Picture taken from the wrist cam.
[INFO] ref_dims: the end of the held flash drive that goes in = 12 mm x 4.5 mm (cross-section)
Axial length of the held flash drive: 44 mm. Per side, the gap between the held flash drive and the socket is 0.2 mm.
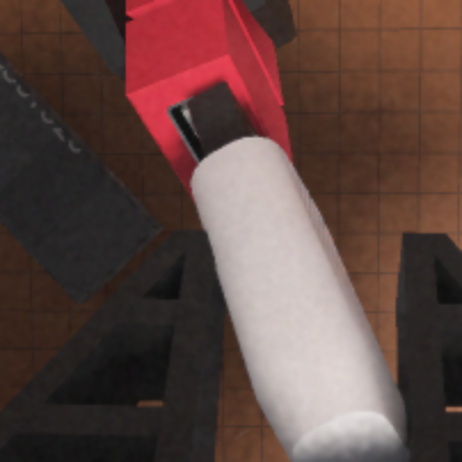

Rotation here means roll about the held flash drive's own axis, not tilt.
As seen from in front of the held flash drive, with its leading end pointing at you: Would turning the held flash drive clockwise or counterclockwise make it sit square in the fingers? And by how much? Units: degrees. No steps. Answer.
Counterclockwise, 24°

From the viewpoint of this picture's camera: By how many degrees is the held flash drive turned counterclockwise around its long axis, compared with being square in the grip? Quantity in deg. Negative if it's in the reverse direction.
24

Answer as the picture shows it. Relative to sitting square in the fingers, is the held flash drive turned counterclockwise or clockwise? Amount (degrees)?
Counterclockwise, 24°
